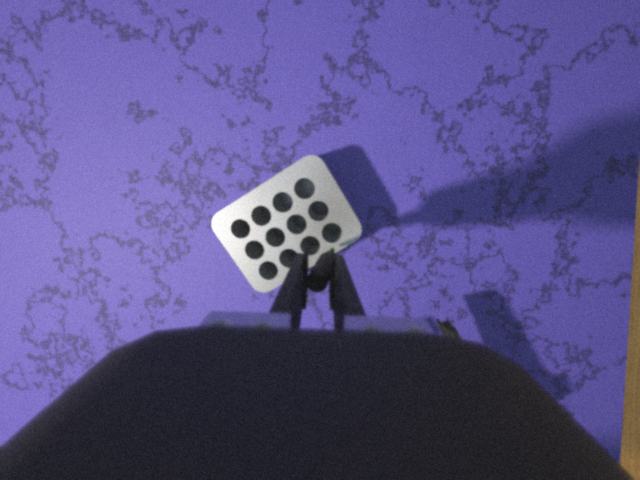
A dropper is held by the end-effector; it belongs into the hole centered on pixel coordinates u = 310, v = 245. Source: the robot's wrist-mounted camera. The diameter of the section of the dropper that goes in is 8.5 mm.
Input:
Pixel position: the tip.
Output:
[333, 248]
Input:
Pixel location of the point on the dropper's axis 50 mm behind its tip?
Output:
[321, 271]
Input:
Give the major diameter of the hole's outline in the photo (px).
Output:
20 px
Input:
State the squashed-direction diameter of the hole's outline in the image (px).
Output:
19 px
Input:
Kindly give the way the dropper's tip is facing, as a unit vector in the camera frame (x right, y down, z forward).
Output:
[0.15, -0.20, 0.97]
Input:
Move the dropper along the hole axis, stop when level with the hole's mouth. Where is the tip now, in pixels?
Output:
[333, 246]
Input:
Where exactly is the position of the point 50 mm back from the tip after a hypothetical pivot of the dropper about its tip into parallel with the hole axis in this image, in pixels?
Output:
[331, 272]
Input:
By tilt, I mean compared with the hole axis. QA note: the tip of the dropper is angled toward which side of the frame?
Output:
Right
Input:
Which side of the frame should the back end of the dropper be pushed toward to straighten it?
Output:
Right
